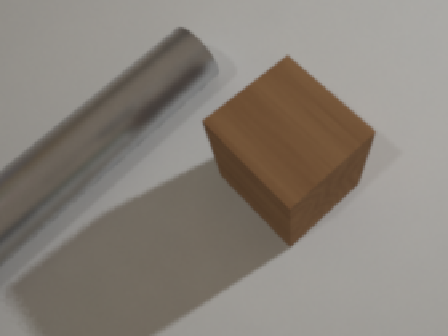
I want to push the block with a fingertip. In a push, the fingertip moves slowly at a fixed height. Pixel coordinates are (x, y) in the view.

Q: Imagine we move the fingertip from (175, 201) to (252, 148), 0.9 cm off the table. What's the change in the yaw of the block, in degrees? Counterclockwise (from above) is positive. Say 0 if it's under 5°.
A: -32
